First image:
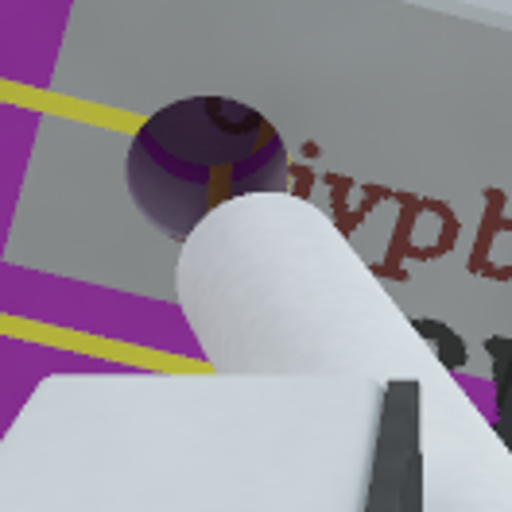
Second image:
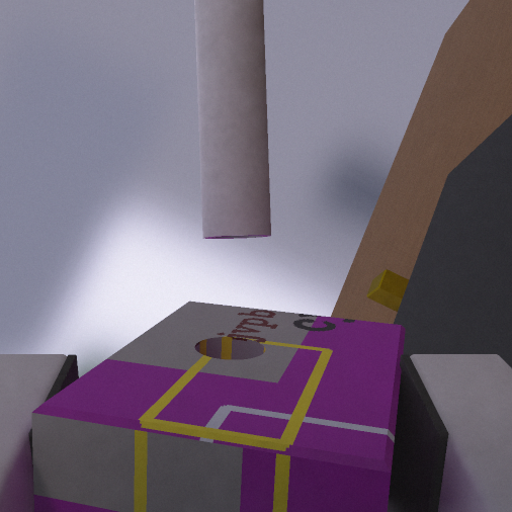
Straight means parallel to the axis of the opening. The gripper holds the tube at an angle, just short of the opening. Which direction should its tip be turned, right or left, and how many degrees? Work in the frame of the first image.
Right, 12 degrees

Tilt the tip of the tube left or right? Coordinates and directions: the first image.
Right

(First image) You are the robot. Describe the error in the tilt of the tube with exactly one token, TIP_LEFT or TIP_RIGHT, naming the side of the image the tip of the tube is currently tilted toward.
TIP_LEFT

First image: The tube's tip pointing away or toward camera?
away

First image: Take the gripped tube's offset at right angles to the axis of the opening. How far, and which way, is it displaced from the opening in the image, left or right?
2.5 mm right
